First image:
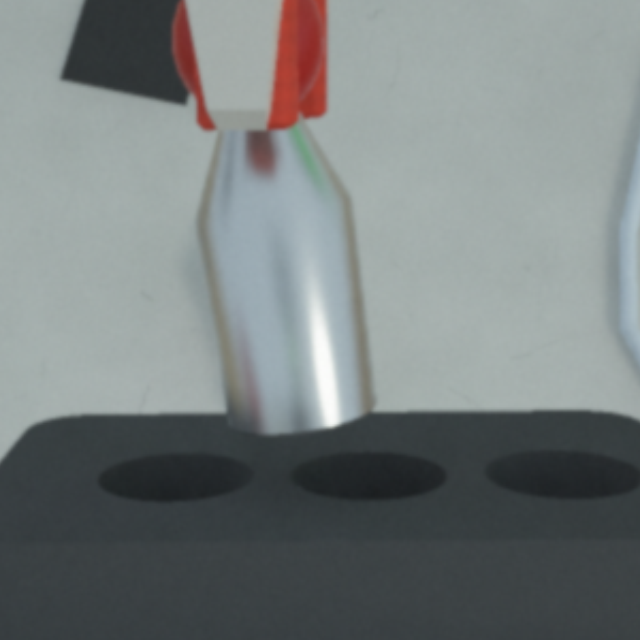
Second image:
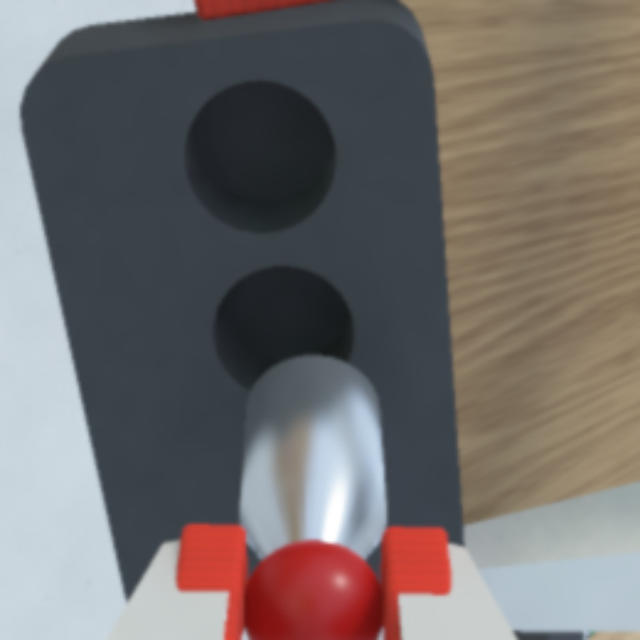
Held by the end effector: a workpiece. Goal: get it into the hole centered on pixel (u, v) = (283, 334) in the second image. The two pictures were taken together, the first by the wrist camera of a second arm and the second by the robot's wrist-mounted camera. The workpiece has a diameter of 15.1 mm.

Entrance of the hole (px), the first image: [368, 474]
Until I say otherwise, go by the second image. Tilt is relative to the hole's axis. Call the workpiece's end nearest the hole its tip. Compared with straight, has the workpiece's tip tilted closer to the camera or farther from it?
Closer to the camera.
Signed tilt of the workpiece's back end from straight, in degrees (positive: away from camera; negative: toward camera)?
+7°
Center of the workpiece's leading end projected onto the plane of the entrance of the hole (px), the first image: [304, 483]
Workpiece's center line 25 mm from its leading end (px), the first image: [264, 154]
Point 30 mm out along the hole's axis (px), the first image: [371, 172]
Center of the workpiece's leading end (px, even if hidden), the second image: [312, 411]
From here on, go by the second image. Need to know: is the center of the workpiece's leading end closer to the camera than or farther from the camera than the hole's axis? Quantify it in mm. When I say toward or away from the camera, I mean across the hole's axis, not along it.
Farther, 6.2 mm
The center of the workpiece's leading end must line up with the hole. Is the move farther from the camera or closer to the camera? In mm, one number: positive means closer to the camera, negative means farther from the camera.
+6.2
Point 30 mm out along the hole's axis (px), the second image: [275, 453]
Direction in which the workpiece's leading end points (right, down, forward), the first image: [0.14, 0.91, 0.39]
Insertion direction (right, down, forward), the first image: [0.02, 0.91, 0.40]
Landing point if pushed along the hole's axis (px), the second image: [313, 384]
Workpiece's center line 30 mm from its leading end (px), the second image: [313, 579]
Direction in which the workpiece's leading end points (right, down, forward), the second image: [0.01, -0.64, 0.76]
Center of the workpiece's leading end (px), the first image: [303, 415]
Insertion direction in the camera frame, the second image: [0.02, -0.54, 0.84]
